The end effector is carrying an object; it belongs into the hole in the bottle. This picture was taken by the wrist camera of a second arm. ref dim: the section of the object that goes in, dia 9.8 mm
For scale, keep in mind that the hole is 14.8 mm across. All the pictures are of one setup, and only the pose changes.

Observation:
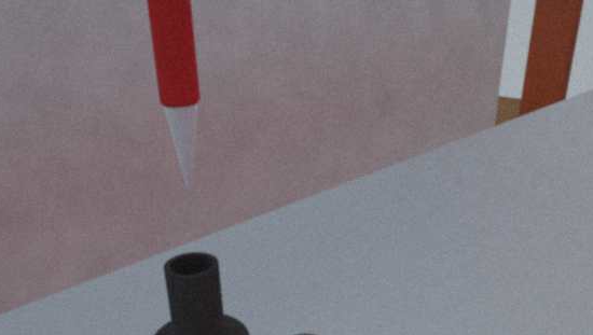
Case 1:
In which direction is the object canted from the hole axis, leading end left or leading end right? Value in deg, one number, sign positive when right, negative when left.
0.0
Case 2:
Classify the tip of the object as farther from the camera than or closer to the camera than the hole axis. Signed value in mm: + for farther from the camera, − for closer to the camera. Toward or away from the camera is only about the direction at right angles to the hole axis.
-3
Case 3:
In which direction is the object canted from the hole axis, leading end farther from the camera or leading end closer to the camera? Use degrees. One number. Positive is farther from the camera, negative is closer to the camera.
0.0
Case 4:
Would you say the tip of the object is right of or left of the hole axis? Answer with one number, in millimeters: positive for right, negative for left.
2
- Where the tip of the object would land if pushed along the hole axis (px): (199, 268)

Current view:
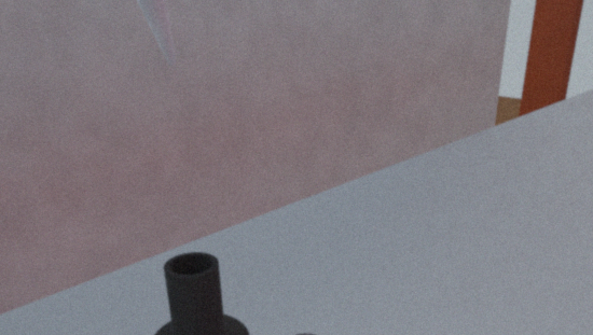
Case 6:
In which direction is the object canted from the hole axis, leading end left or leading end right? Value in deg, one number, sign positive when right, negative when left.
12.1
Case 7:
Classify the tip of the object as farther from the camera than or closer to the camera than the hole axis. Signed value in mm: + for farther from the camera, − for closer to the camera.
-10
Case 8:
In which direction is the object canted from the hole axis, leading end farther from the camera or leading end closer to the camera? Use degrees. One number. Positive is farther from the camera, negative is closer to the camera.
-3.6
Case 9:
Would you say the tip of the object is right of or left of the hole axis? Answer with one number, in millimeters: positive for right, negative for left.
2
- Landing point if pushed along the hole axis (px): (197, 277)

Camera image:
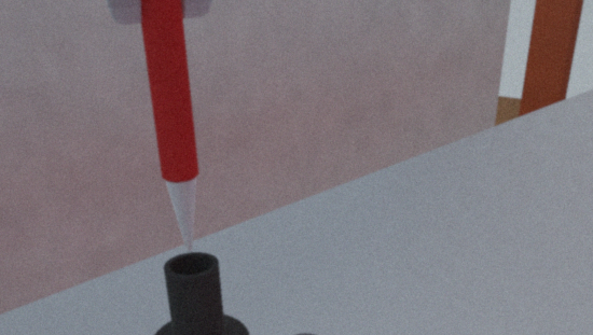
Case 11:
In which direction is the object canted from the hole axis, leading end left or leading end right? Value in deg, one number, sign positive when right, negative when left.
0.0
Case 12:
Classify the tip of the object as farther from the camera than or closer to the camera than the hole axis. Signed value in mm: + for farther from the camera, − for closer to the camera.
0
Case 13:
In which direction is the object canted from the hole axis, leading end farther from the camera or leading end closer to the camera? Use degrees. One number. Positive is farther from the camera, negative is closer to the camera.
0.0
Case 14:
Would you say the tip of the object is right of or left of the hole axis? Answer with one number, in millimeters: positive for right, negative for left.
0
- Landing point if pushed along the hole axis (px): (191, 264)

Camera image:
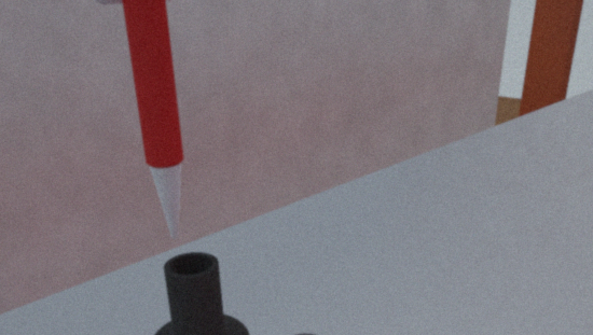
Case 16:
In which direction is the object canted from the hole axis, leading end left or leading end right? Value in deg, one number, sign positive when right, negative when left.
0.0
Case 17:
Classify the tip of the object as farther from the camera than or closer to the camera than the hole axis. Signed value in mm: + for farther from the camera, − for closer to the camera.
-1
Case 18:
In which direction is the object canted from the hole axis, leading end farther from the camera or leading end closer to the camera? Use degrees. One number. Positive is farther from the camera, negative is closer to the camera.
0.0
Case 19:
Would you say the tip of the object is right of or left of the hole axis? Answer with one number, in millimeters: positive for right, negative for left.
-4
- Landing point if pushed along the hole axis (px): (178, 267)
